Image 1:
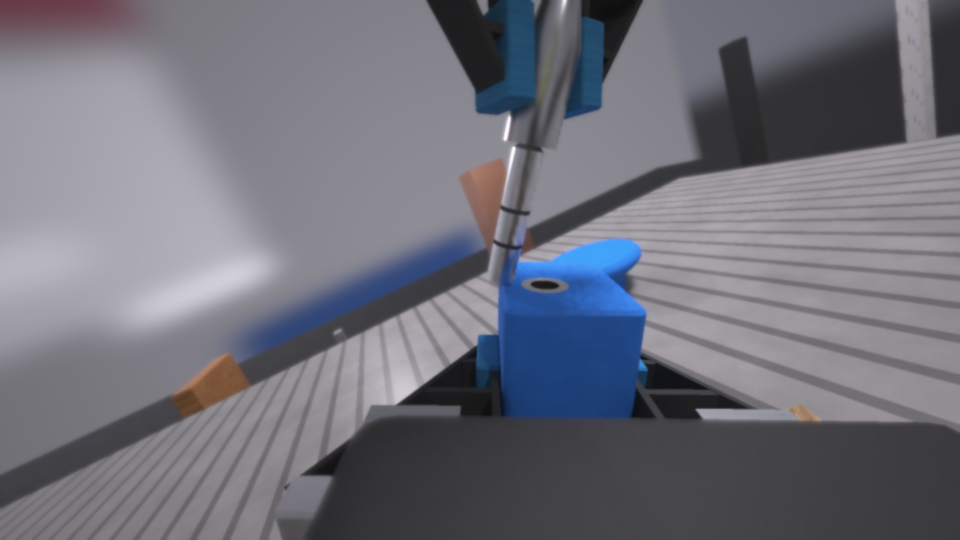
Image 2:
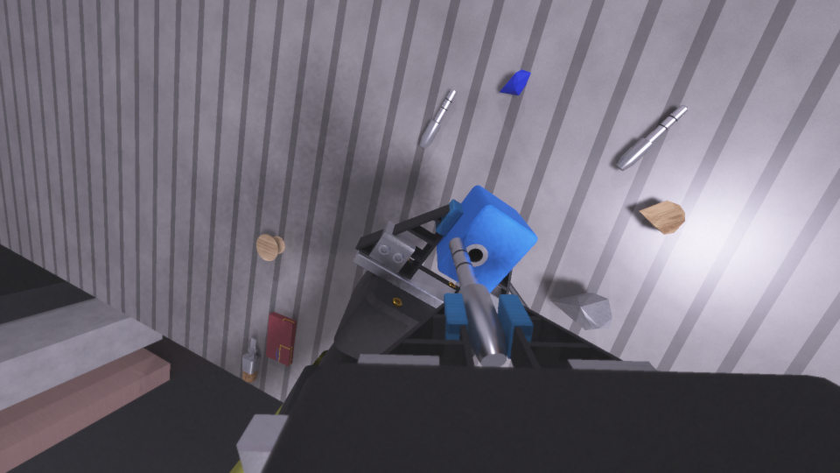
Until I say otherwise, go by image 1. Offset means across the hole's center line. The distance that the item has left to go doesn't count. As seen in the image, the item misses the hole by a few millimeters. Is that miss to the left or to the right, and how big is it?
To the left, 10 mm
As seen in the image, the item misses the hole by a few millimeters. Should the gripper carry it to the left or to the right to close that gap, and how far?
To the right, 10 mm
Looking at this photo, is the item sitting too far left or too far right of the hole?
It's sitting too far left.
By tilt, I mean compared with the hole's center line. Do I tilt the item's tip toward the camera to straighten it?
Yes.
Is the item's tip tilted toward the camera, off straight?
No.
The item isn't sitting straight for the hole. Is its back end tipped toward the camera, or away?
Toward
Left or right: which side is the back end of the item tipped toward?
Right
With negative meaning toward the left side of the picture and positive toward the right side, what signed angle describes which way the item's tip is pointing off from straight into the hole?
-11°
